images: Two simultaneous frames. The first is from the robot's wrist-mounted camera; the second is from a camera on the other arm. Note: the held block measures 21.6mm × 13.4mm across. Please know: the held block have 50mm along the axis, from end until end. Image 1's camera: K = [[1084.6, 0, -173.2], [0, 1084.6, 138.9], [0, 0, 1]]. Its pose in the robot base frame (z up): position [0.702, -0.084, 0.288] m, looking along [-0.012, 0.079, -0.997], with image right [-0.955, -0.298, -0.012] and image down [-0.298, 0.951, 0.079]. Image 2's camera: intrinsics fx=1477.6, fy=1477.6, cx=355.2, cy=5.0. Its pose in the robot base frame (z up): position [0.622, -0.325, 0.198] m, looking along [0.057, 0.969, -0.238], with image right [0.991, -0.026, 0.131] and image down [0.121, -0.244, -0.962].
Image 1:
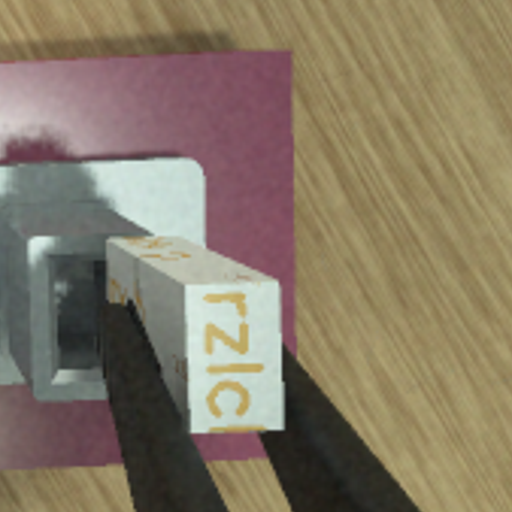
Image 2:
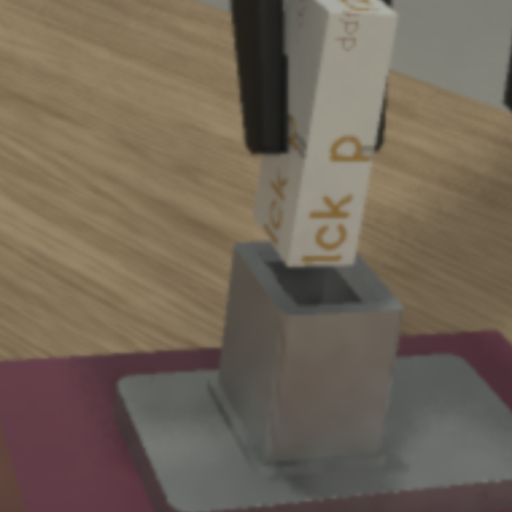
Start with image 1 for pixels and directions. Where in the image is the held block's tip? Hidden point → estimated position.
(143, 293)
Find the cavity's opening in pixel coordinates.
(94, 317)
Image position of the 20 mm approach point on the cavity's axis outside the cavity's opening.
(120, 344)
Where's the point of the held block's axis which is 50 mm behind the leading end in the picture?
(234, 357)
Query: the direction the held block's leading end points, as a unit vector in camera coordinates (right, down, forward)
[0.03, -0.04, 1.00]
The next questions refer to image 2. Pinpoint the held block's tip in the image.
(302, 240)
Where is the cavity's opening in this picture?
(316, 274)
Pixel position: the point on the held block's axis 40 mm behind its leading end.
(334, 46)
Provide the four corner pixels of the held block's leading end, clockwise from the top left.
(252, 216), (315, 215), (353, 265), (287, 266)
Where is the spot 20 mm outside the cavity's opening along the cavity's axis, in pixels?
(328, 182)
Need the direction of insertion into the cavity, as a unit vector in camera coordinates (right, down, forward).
[-0.13, 0.96, 0.24]
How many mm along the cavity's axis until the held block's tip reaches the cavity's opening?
11 mm
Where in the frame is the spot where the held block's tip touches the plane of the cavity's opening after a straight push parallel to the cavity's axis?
(295, 291)
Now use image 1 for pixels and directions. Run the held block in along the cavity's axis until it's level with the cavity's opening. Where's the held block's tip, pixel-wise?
(128, 281)
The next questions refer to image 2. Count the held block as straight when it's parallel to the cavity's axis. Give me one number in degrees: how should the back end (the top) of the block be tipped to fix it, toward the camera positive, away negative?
-1.7°
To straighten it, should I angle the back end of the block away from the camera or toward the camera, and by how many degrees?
Away from the camera, 1.7 degrees
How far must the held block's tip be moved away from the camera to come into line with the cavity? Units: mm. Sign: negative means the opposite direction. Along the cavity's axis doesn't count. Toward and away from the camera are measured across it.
9
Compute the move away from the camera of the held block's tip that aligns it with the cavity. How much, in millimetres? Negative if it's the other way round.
9
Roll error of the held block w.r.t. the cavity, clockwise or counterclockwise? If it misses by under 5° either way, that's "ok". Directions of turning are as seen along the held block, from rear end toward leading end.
ok
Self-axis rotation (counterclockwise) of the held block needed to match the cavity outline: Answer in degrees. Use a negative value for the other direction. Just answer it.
0.0
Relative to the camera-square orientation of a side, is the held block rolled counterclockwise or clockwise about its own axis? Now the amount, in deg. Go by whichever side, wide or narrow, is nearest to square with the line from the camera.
Counterclockwise, 23.4°
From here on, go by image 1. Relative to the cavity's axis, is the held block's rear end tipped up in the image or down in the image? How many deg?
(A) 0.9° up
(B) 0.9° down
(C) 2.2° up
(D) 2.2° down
C
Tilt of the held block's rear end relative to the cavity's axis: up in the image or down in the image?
Up
